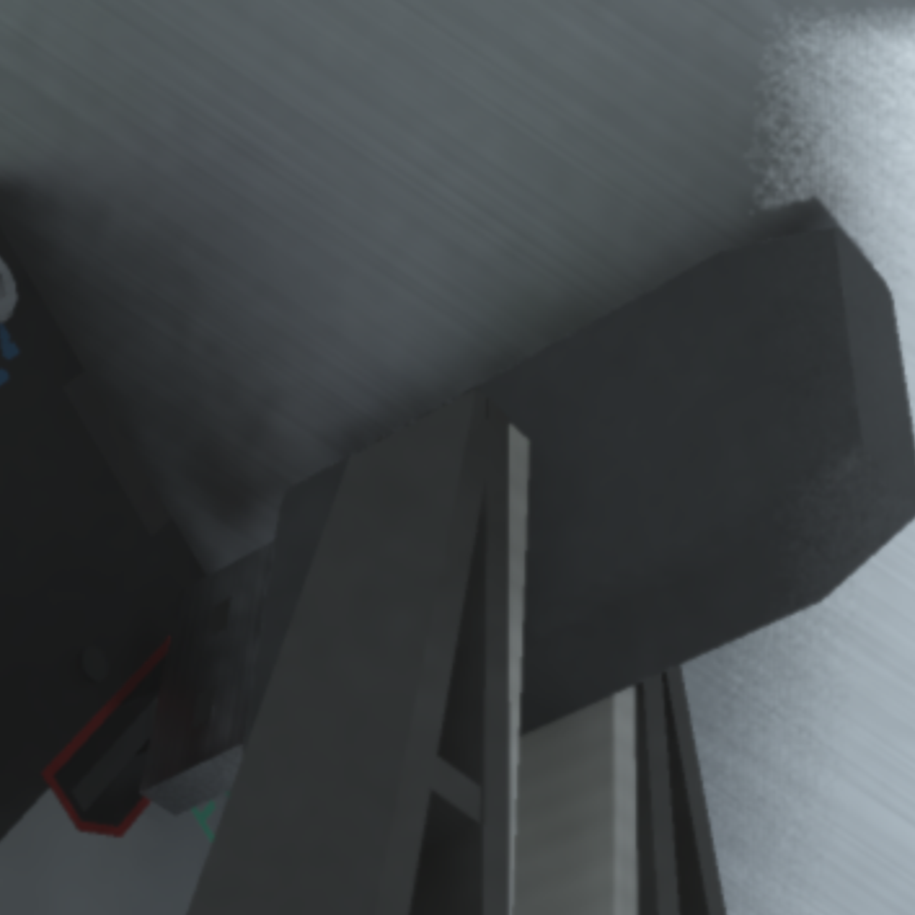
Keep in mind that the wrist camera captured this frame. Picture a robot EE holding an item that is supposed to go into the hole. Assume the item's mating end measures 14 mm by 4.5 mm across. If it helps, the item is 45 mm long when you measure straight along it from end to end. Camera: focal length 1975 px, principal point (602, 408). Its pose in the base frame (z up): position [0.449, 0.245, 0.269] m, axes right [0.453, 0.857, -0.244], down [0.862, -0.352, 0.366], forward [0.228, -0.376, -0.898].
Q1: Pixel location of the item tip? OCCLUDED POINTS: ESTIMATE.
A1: (185, 708)

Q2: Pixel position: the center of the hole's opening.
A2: (137, 743)

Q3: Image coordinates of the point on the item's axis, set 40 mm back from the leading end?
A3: (779, 411)

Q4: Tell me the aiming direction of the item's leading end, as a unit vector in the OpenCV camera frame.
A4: [-0.80, 0.42, 0.42]

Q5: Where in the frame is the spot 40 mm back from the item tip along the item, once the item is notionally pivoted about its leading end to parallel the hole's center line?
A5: (820, 468)

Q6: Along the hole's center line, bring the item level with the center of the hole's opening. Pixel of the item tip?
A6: (159, 718)

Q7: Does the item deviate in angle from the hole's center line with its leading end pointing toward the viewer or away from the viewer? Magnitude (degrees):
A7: away, 3.2°

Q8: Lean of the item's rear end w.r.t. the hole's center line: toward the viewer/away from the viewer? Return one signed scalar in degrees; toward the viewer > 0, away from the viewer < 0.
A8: 3.2

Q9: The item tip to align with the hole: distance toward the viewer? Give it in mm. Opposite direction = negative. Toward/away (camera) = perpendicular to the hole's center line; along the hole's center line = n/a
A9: 3

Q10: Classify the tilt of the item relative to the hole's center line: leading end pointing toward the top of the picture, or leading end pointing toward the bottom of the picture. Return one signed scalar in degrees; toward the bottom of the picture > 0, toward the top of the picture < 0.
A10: 4.6

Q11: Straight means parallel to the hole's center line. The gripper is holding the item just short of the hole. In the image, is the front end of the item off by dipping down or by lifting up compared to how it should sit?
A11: down

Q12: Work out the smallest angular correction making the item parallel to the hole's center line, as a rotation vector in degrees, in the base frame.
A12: [-2, 0, -5]

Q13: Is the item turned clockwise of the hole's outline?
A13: No.

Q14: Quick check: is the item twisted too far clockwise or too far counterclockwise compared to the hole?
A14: counterclockwise

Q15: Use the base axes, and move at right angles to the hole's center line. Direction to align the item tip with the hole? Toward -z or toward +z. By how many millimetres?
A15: +z, 3 mm

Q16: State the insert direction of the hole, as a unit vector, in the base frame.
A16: [0.00, -1.00, 0.00]

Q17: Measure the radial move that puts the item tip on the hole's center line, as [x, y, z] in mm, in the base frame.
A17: [0.0, 0.0, 2.8]

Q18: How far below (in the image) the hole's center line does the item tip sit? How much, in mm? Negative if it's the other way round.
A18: -1

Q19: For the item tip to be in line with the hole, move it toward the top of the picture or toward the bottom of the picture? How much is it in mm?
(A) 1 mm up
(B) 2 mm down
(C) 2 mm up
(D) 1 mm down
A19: D
